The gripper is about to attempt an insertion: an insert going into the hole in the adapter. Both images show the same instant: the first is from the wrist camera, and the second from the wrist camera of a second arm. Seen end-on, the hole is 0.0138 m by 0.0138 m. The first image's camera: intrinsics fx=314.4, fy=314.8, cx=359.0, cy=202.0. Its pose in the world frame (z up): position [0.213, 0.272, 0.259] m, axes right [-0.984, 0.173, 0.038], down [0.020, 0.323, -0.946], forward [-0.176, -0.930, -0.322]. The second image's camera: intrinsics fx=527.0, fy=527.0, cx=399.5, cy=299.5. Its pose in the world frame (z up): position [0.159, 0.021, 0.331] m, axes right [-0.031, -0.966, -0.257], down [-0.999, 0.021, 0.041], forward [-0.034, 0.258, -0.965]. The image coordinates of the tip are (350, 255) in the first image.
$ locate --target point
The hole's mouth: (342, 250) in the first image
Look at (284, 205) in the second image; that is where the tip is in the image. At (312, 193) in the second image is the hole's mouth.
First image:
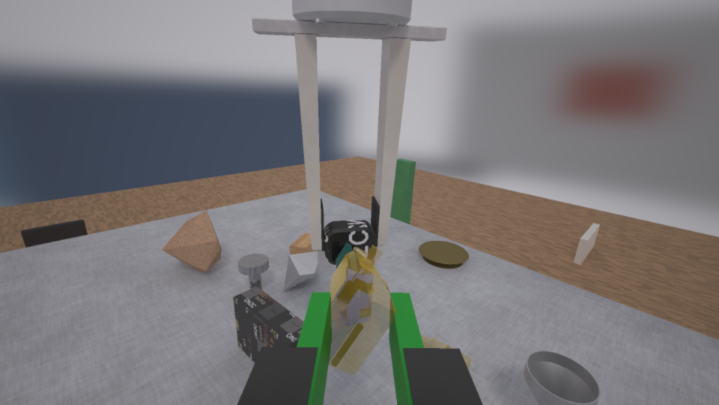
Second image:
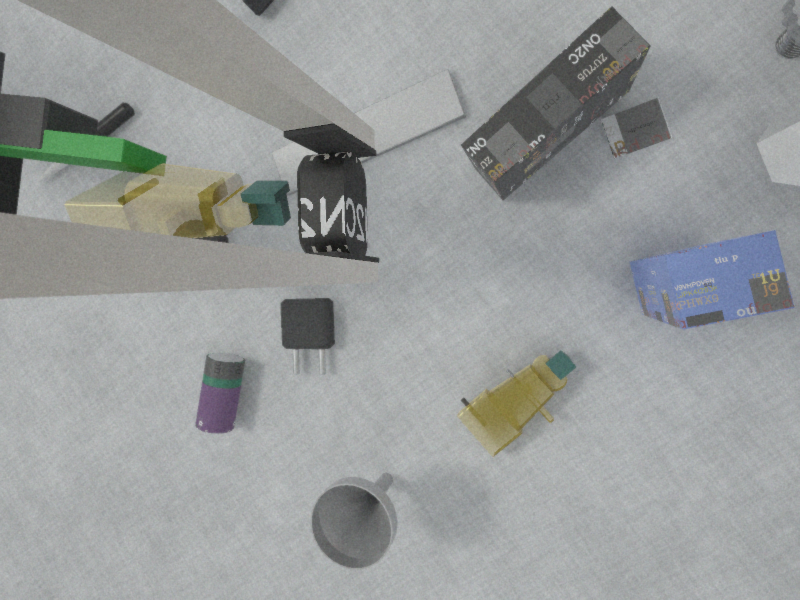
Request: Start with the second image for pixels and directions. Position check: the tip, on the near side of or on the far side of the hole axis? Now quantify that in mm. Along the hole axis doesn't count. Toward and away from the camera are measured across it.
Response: Near side, 2.0 mm

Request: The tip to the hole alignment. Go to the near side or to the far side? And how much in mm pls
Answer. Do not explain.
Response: Far side, 2.0 mm

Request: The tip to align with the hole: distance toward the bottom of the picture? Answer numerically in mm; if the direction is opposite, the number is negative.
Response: -3.1

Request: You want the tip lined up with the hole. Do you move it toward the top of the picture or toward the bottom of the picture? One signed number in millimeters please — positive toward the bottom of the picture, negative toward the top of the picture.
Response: -3.1

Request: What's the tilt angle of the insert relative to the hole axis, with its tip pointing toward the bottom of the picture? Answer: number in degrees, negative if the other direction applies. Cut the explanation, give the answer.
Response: 5

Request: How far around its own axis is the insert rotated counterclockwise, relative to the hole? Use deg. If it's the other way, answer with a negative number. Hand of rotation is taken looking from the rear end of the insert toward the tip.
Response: -32
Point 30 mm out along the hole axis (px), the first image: (349, 274)
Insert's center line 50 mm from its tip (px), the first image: (357, 304)
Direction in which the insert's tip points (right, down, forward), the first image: [-0.09, -0.29, 0.95]
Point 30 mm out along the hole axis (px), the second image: (232, 199)
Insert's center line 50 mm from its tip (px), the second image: (155, 202)
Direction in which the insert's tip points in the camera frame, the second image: [0.97, 0.06, -0.22]
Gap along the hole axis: 9.6 mm
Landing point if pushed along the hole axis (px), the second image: (311, 203)
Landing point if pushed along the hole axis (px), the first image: (348, 248)
